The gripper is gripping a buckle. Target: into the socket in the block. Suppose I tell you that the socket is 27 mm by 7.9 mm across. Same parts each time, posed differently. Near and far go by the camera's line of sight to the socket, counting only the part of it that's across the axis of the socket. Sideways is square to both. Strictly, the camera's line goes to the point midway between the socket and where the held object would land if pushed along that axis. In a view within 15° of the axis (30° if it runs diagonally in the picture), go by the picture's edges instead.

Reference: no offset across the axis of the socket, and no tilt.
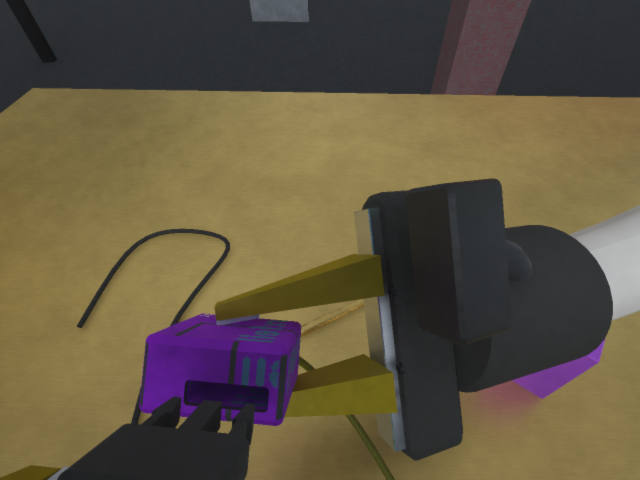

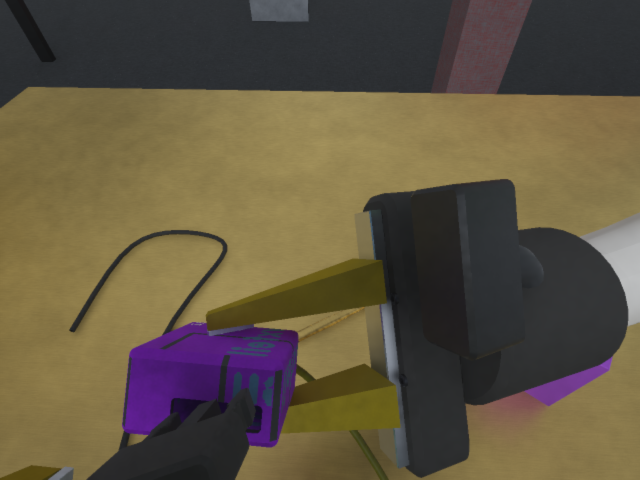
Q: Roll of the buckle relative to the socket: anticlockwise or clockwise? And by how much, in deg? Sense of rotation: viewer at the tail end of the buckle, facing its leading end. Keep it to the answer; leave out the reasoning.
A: 24° anticlockwise

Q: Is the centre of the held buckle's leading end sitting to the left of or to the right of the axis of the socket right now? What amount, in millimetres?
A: 0.3 mm right

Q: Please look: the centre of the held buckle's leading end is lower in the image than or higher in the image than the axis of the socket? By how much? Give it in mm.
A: 2.1 mm higher

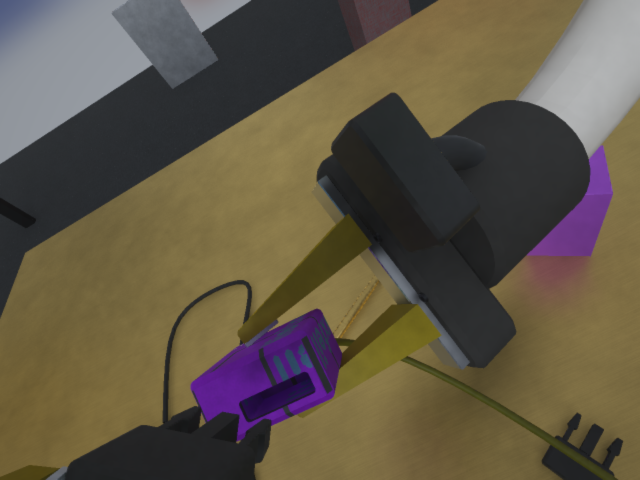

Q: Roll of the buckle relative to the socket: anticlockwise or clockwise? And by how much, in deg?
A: 31° clockwise

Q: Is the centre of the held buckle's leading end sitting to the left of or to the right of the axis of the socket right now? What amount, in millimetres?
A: 7.5 mm left

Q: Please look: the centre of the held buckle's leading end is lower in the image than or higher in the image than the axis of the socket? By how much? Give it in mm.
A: 1.4 mm higher

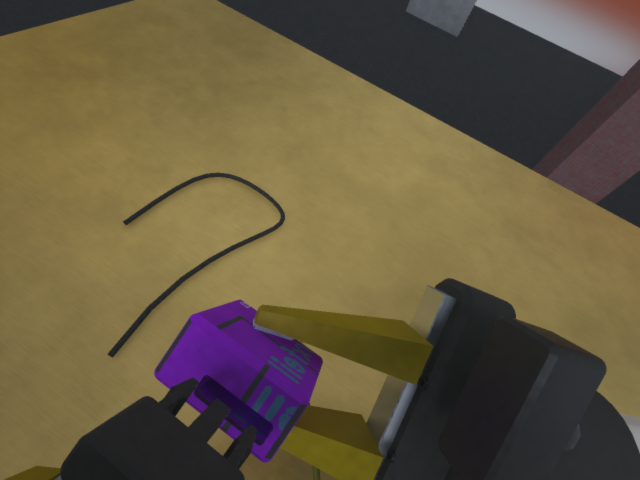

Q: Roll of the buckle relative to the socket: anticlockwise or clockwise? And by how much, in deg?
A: 2° clockwise

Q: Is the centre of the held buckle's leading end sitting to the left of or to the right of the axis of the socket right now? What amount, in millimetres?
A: 0.4 mm left

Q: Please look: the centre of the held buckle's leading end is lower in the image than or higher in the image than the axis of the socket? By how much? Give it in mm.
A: 3.6 mm higher

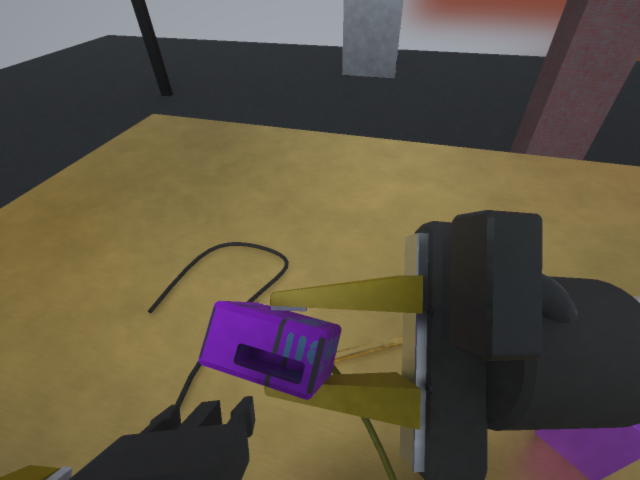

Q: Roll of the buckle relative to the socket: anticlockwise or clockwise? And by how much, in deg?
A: 21° anticlockwise

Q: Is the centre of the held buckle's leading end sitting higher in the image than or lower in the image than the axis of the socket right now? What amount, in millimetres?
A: 5.5 mm lower

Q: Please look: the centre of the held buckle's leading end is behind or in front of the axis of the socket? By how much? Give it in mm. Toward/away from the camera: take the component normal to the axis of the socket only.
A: 9.1 mm behind

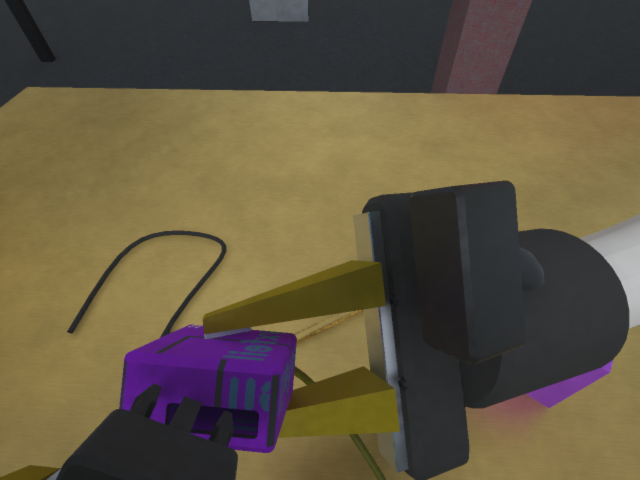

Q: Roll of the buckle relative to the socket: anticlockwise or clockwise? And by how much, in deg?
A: 20° clockwise

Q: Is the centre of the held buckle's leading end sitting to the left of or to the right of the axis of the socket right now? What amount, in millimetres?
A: 6.9 mm left

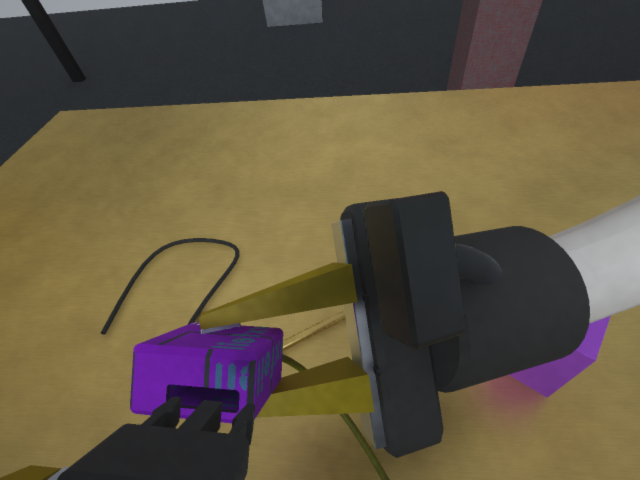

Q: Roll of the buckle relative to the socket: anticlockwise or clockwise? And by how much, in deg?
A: 2° clockwise

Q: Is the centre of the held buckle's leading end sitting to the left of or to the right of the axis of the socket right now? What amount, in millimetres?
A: 14.3 mm right

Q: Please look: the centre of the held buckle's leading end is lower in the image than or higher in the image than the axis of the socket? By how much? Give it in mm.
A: 6.1 mm higher

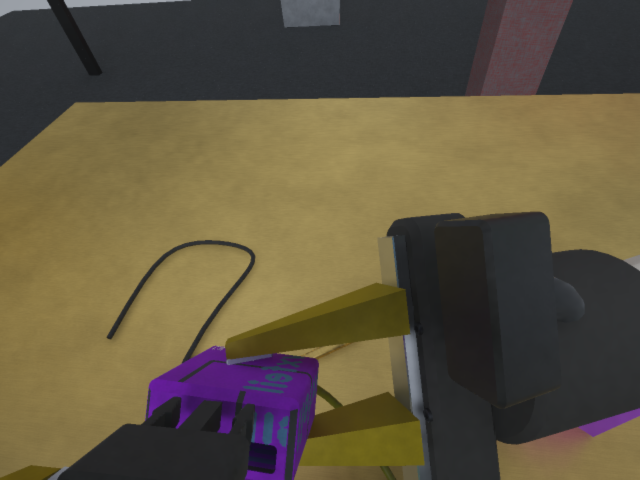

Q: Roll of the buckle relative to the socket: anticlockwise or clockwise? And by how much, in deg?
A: 0°

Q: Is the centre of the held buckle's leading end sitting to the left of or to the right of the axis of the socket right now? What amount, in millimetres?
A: 11.0 mm left

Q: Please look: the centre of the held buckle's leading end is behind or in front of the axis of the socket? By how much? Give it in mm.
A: 7.0 mm in front
